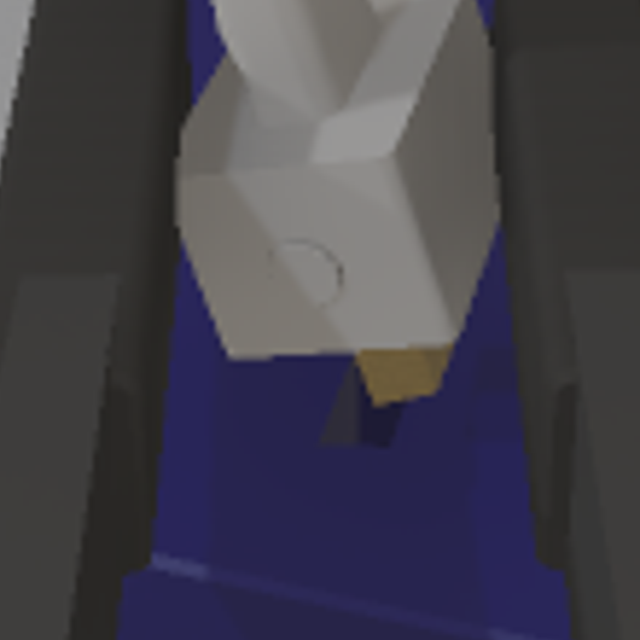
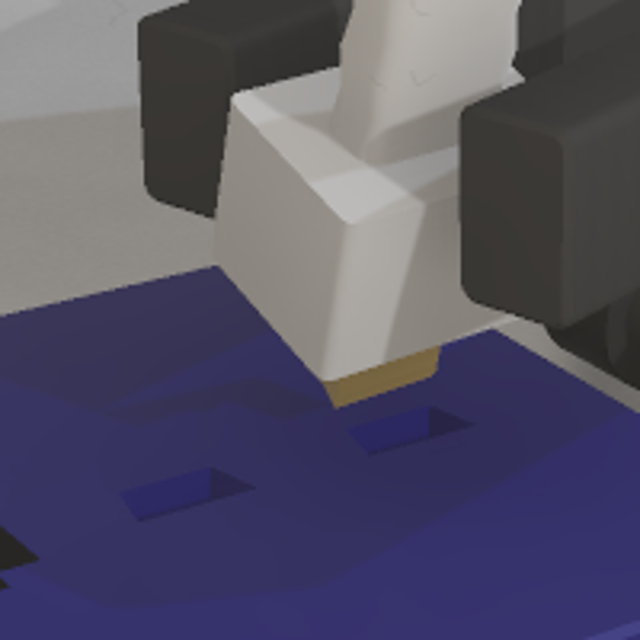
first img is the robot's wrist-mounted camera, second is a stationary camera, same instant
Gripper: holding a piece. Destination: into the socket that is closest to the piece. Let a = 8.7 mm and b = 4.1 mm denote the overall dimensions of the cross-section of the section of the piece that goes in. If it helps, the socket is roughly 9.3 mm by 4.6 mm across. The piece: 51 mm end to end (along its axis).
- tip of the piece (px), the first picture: (420, 360)
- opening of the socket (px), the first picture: (371, 399)
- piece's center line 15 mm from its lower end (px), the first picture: (354, 173)
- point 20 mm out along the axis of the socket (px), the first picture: (367, 166)
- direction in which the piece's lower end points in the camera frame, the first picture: [0.29, 0.88, 0.37]
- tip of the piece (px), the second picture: (369, 375)
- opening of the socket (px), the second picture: (405, 428)
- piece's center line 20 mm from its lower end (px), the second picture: (409, 156)
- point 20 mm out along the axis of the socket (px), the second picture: (410, 169)
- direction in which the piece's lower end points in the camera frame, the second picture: [-0.18, 0.78, 0.60]
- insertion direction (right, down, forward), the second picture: [-0.04, 0.93, 0.36]
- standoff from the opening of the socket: 3.3 mm
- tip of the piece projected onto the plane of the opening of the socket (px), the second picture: (368, 416)
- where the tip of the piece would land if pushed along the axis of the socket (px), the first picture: (420, 396)
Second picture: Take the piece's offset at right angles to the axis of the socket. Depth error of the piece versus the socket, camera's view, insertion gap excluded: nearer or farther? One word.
farther
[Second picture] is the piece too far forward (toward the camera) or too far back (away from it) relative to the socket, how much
too far back, 1.9 mm
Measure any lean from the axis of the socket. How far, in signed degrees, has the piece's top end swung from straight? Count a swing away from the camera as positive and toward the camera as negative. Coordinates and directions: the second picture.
-16°
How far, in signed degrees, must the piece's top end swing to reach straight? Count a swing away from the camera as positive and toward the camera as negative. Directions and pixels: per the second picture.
+16°
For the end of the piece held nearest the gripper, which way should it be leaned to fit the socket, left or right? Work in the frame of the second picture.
left
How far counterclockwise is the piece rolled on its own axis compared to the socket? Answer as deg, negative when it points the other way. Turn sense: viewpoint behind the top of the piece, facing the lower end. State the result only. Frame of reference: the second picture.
1
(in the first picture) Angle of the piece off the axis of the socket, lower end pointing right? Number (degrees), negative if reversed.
16
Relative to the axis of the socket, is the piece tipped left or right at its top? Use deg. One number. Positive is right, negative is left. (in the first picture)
-16
